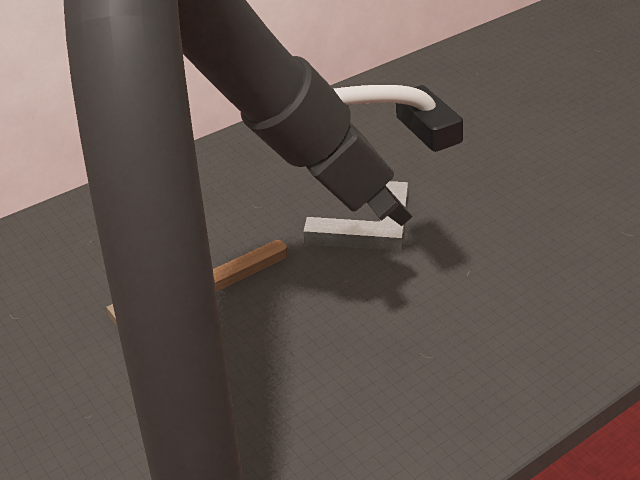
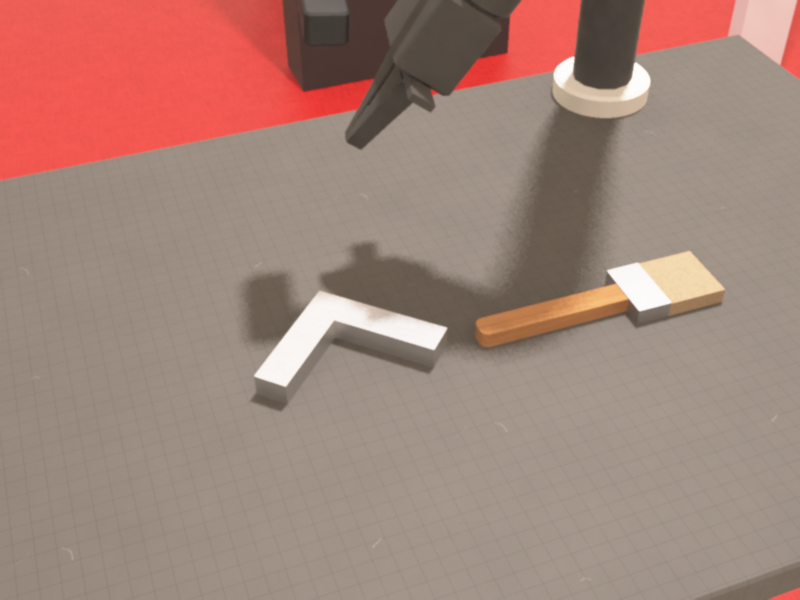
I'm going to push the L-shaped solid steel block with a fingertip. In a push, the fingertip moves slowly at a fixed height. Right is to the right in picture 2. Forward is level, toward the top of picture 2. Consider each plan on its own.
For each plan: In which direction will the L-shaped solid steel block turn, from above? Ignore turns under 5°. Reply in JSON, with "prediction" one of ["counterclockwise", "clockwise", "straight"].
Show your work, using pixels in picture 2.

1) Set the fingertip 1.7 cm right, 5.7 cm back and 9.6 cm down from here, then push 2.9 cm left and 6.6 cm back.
Center of mass: (343, 339)
Path: (377, 294) to (334, 356)
The line of the push goes through the center of mass.
That leaves almost no lever to turn it.
Answer: {"prediction": "straight"}

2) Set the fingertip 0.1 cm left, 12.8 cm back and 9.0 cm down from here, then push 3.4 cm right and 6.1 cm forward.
Center of mass: (343, 339)
Path: (350, 355) to (400, 296)
Looking along the push, its line passes 1.4 cm right of the center of mass.
Pushing on the right turns it counterclockwise.
Answer: {"prediction": "counterclockwise"}

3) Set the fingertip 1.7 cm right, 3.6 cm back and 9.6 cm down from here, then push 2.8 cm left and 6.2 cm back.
Center of mass: (343, 339)
Path: (378, 276) to (338, 332)
Looking along the push, its line passes 0.8 cm right of the center of mass.
Pushing on the right turns it counterclockwise.
Answer: {"prediction": "counterclockwise"}

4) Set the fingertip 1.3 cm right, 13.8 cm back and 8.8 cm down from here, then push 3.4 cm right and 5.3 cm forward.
Center of mass: (343, 339)
Path: (369, 363) to (419, 310)
Looking along the push, its line passes 3.2 cm right of the center of mass.
Pushing on the right turns it counterclockwise.
Answer: {"prediction": "counterclockwise"}

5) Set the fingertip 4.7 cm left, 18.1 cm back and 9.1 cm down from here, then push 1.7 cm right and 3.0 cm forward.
Center of mass: (343, 339)
Path: (274, 414) to (304, 380)
The line of the push goes through the center of mass.
That leaves almost no lever to turn it.
Answer: {"prediction": "straight"}
